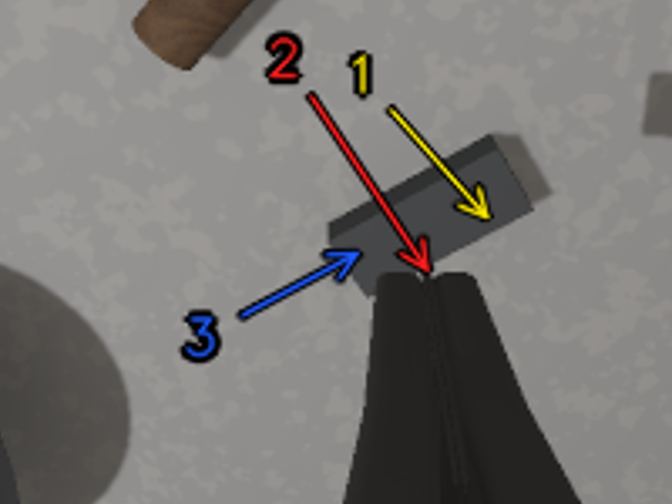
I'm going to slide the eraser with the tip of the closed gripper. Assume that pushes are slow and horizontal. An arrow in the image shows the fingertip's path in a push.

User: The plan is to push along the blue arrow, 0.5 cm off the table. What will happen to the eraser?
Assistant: It slides along with almost no turn.
